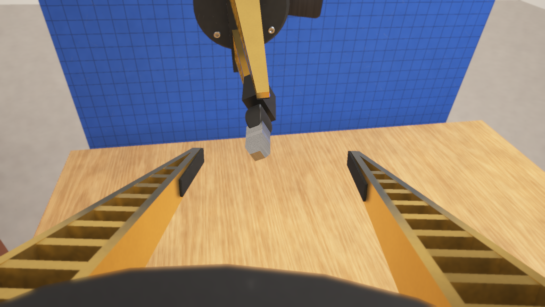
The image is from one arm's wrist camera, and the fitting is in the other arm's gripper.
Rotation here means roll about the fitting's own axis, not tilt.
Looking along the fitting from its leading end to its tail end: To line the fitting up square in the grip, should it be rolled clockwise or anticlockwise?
clockwise
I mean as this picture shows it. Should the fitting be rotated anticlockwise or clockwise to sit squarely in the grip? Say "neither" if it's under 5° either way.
clockwise
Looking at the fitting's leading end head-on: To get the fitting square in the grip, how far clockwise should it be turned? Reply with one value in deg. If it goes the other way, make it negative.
26
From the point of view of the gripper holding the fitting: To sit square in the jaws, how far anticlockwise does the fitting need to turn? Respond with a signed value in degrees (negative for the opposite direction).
26
